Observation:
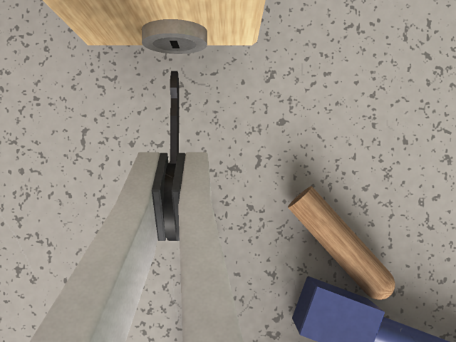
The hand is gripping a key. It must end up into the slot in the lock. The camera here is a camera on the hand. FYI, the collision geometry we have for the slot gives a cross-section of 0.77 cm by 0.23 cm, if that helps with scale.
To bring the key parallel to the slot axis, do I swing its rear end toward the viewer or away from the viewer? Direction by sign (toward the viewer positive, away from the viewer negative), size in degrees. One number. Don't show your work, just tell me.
0
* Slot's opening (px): (174, 44)
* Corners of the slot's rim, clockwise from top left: (169, 40), (177, 40), (179, 48), (172, 48)
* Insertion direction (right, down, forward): [0.00, -1.00, 0.03]
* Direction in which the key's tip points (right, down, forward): [0.00, -1.00, 0.03]
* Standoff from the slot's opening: 0.85 cm
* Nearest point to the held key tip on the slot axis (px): (174, 71)
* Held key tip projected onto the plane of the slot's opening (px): (174, 44)
